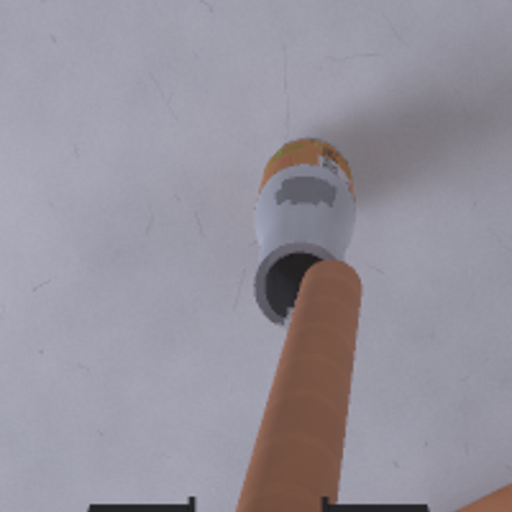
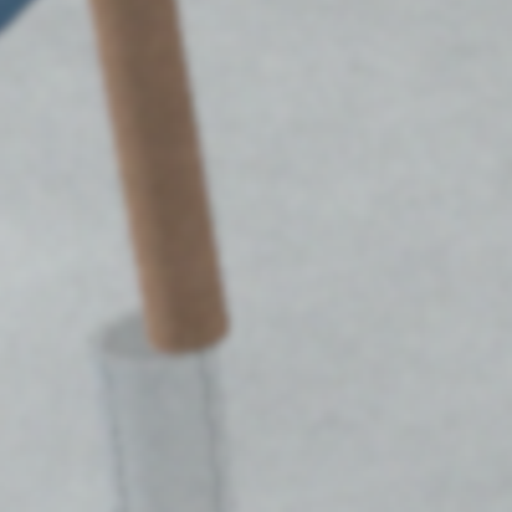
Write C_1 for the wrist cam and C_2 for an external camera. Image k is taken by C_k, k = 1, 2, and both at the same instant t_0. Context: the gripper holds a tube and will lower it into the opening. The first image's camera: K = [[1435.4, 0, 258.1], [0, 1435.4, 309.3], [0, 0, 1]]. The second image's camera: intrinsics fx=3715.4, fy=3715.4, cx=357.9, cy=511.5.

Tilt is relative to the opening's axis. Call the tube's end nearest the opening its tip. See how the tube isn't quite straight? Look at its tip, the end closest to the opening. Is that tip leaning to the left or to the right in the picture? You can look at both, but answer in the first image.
Right
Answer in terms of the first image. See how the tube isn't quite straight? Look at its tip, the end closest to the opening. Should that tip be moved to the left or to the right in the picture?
Left
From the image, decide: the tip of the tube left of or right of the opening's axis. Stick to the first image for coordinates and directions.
right
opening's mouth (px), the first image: [300, 287]
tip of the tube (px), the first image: [331, 289]
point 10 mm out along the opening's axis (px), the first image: [299, 301]
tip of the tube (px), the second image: [189, 333]
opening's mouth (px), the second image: [151, 336]
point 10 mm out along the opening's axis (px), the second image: [143, 266]
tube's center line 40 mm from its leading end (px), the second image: [139, 41]
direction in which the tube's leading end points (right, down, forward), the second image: [0.13, 0.85, 0.51]
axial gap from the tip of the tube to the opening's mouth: 1.2 mm
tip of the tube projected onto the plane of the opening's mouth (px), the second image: [190, 342]
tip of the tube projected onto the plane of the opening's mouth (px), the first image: [331, 287]
